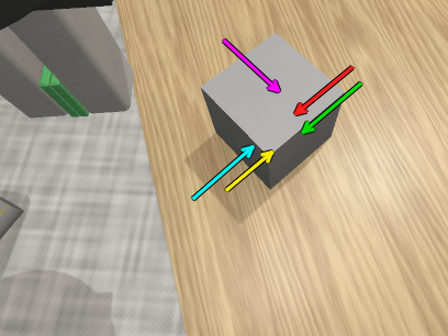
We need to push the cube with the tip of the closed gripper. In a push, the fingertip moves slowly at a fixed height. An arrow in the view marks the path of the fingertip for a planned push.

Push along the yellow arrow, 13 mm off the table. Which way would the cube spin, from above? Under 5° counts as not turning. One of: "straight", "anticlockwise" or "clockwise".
anticlockwise
